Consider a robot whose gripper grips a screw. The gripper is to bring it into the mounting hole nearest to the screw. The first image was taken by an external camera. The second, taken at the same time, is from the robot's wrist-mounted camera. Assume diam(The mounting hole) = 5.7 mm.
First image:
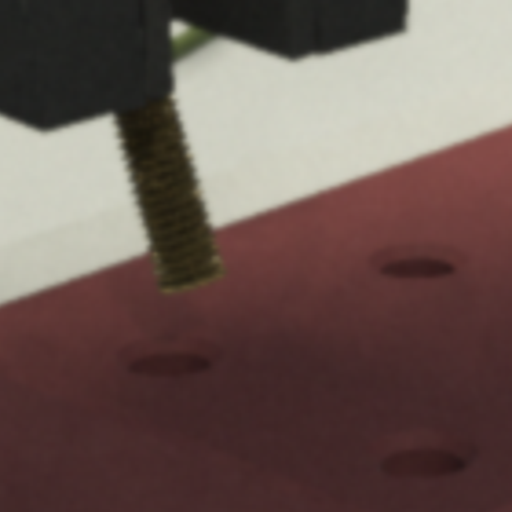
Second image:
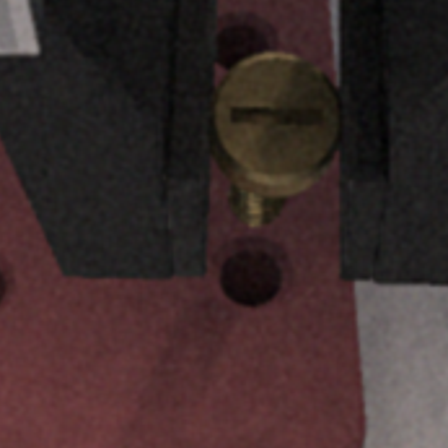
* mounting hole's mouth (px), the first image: (168,355)
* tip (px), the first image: (193,283)
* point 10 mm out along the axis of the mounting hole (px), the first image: (161,221)
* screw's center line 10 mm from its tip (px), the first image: (153,142)
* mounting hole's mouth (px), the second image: (250,273)
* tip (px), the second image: (256,198)
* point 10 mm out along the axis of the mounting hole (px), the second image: (250,218)
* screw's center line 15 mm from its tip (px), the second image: (267,153)
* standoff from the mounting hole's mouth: 6.6 mm
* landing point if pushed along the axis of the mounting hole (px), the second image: (256,235)
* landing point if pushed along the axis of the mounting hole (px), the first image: (197,372)
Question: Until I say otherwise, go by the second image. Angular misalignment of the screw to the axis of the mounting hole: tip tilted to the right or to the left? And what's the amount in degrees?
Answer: left, 3°
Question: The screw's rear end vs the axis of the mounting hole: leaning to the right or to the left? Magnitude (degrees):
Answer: right, 3°
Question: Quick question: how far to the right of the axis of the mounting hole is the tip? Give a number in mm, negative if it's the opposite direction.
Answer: +0.5
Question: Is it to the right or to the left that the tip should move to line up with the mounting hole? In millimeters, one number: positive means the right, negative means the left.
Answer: -0.5
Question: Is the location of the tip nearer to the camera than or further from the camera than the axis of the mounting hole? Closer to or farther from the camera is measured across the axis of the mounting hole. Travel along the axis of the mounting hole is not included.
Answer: further
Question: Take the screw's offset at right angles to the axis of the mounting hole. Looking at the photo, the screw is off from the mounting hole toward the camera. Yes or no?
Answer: No
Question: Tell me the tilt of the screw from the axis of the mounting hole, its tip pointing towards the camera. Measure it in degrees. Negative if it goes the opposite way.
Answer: -16
